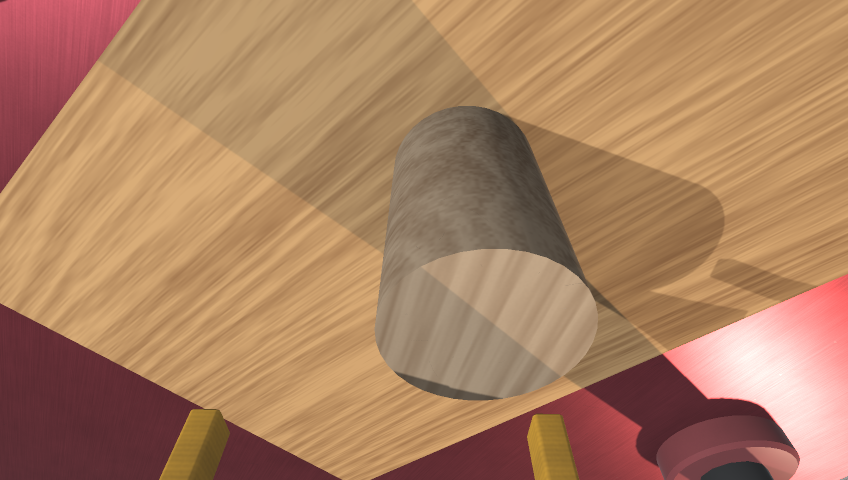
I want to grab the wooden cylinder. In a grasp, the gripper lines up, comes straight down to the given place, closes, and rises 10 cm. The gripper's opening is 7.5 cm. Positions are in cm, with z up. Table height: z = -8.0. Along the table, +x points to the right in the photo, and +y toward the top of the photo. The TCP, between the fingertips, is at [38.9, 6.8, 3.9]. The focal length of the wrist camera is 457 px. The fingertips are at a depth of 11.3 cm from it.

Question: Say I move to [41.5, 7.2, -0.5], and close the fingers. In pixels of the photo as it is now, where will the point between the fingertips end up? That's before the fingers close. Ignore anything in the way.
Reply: [471, 288]

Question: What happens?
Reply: It's held firmly, and lifts cleanly.

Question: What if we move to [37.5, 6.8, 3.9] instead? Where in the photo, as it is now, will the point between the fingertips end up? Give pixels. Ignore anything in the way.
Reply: [321, 422]

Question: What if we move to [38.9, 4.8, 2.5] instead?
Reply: [386, 416]

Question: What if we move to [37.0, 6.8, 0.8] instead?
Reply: [325, 326]

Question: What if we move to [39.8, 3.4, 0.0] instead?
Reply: [419, 377]
